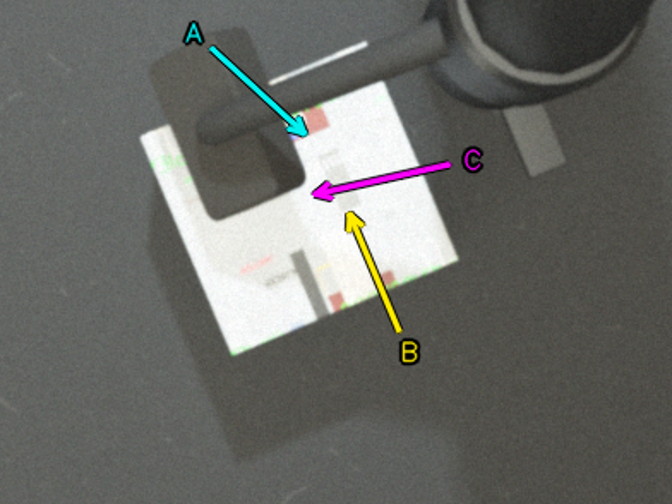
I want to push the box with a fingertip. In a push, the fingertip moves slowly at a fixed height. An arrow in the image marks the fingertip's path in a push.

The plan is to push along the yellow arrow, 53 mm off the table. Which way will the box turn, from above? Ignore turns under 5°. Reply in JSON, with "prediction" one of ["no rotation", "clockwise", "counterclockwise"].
{"prediction": "counterclockwise"}
